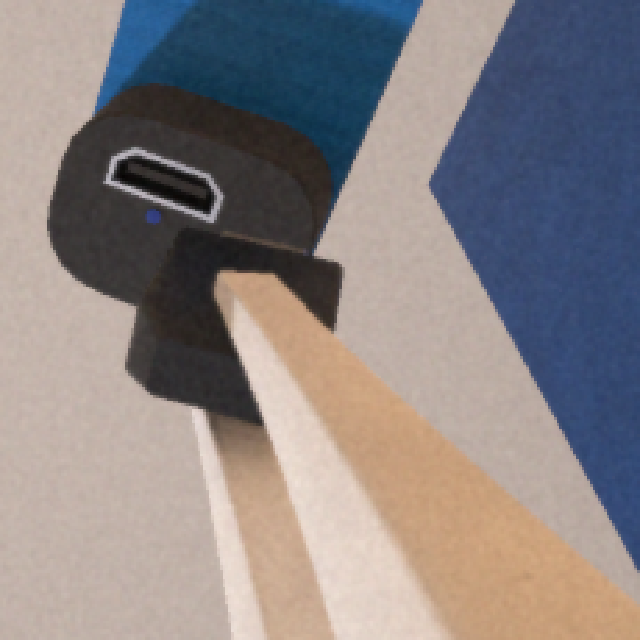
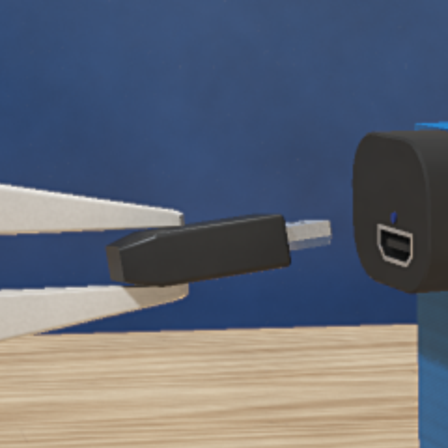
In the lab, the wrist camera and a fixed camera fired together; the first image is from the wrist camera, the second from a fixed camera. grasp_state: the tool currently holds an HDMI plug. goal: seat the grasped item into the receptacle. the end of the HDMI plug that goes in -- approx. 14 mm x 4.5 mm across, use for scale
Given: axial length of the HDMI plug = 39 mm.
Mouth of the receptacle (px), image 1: (165, 182)
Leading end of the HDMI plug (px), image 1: (261, 255)
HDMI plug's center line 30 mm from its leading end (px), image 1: (227, 348)
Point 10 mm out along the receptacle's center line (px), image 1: (144, 208)
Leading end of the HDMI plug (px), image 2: (320, 232)
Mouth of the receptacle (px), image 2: (395, 246)
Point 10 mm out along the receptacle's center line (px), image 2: (344, 249)
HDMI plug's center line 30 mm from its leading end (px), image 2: (162, 256)
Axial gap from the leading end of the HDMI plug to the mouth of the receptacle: 8.5 mm
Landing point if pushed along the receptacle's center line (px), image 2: (362, 229)
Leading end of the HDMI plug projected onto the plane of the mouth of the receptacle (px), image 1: (273, 230)
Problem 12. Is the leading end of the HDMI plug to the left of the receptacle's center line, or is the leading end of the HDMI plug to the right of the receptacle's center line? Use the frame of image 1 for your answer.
Right
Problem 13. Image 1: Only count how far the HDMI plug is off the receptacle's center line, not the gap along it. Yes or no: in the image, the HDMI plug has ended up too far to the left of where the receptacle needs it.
No
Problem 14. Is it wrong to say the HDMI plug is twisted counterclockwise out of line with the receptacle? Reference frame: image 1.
No
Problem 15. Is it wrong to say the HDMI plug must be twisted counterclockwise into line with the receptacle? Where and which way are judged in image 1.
Yes
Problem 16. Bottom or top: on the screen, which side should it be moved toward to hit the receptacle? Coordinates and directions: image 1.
top
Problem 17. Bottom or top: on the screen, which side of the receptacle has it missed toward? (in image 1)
bottom
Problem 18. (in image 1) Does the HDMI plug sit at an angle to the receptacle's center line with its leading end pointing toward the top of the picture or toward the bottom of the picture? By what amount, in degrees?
Down, 5°
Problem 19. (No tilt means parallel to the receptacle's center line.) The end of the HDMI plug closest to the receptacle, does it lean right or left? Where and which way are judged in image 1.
It leans left.
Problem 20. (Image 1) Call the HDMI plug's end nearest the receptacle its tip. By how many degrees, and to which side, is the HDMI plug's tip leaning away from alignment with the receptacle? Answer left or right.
4 degrees, left
